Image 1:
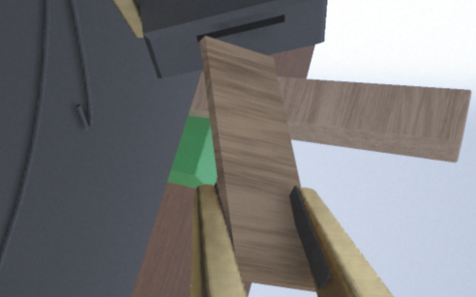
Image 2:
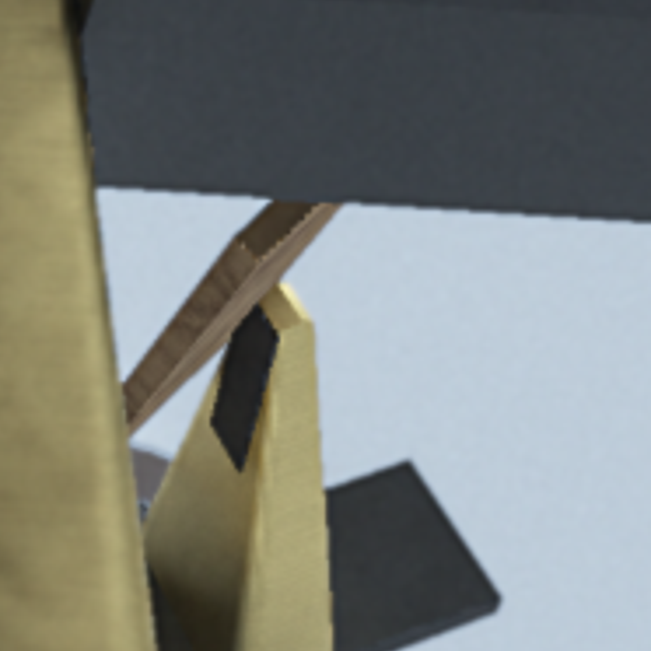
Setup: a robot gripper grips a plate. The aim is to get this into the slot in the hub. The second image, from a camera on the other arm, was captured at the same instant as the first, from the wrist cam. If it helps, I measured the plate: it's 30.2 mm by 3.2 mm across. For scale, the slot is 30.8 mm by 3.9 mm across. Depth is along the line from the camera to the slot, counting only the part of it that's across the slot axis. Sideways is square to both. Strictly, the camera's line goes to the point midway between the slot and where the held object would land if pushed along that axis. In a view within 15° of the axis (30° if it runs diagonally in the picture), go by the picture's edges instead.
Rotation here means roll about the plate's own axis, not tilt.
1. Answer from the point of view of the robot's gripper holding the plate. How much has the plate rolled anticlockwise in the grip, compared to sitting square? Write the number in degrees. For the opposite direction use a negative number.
-22
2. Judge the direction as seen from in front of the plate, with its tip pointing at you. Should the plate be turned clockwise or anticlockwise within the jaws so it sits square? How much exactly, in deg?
22° clockwise
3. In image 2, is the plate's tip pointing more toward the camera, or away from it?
Toward
